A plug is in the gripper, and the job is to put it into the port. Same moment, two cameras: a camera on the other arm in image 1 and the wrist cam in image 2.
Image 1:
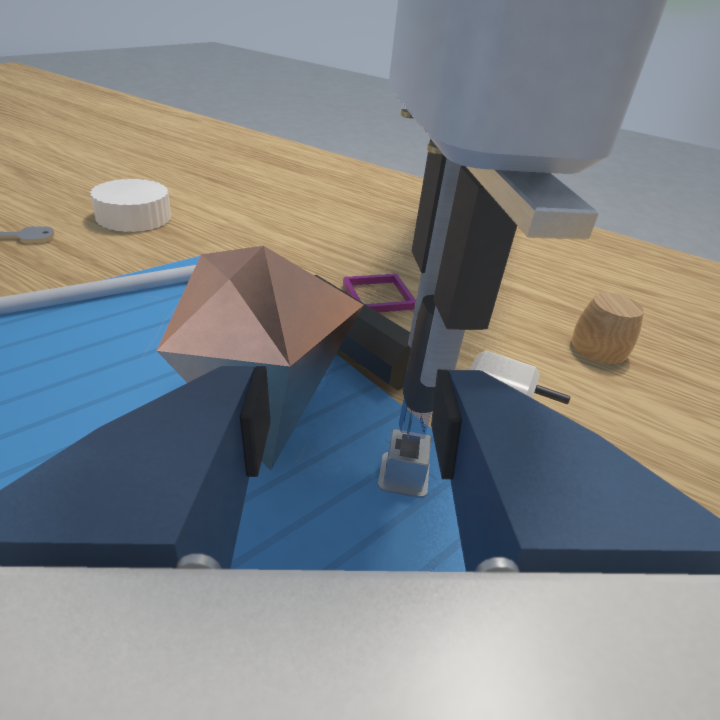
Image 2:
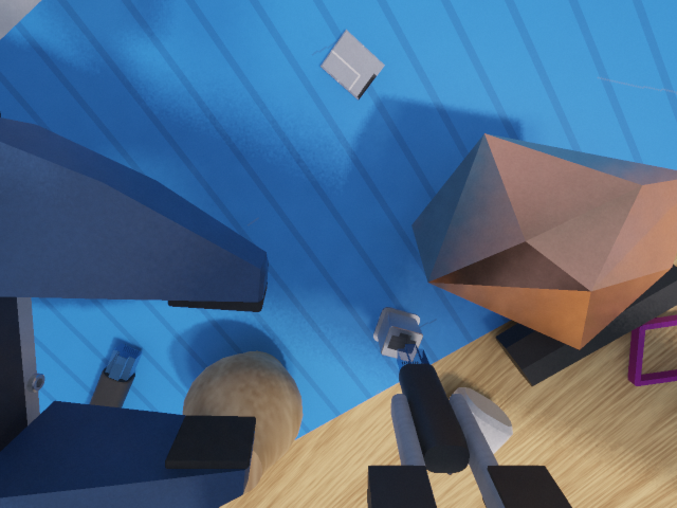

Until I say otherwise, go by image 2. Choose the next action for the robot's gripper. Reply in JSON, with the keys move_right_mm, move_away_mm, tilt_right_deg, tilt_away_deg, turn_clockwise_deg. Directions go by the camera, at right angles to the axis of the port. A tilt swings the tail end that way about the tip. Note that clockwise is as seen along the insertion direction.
{"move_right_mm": -2.0, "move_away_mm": -1.4, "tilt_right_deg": 0, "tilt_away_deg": 0, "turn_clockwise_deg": 16}
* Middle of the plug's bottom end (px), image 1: x=413, y=428
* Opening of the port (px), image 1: x=410, y=446
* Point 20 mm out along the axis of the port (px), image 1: x=418, y=408
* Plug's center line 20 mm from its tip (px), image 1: x=421, y=389
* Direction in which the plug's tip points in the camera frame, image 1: [-0.09, 0.79, 0.60]
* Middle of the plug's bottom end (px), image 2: x=409, y=354
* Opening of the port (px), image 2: x=401, y=344
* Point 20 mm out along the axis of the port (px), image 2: x=410, y=370
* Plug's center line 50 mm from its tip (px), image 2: x=440, y=442
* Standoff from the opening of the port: 7 mm
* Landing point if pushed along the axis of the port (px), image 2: x=406, y=345
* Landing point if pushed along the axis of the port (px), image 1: x=410, y=441
